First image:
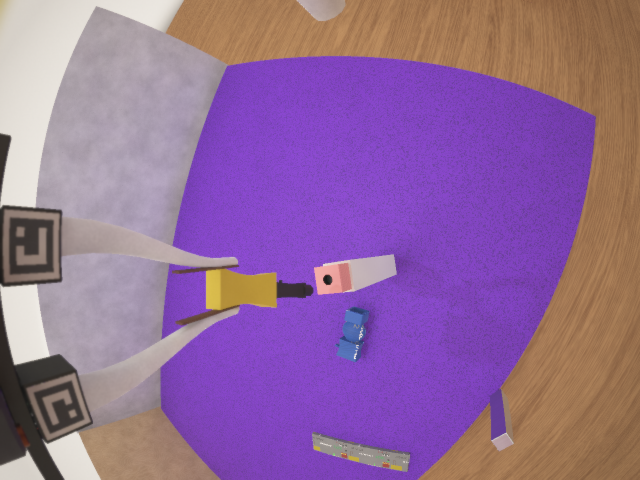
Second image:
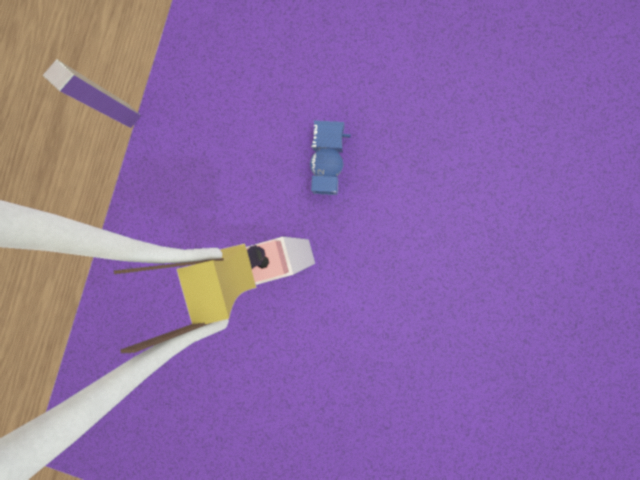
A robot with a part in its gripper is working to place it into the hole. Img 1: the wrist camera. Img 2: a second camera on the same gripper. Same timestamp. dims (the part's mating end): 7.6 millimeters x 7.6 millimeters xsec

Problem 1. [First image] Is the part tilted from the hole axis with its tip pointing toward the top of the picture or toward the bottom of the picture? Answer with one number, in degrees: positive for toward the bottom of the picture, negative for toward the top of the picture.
8.3

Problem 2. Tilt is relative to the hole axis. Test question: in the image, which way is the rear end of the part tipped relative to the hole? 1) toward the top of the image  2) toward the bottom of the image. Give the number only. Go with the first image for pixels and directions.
1

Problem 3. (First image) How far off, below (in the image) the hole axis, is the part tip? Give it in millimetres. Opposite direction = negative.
4.1

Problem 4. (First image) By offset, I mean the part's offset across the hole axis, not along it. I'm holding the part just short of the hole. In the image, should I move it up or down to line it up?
up

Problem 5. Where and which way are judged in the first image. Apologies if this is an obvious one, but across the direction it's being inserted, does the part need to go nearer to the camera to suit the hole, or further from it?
nearer
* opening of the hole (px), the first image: (327, 279)
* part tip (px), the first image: (308, 290)
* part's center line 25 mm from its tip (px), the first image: (285, 290)
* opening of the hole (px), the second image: (262, 262)
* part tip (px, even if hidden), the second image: (258, 253)
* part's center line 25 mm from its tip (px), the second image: (246, 262)
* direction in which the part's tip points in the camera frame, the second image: [0.02, -0.11, 0.99]
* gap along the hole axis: 20.1 mm
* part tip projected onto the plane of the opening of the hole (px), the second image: (267, 252)
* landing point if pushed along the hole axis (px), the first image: (323, 286)

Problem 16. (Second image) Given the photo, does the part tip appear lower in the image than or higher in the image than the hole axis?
higher

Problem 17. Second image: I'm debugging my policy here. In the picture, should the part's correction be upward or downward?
Downward
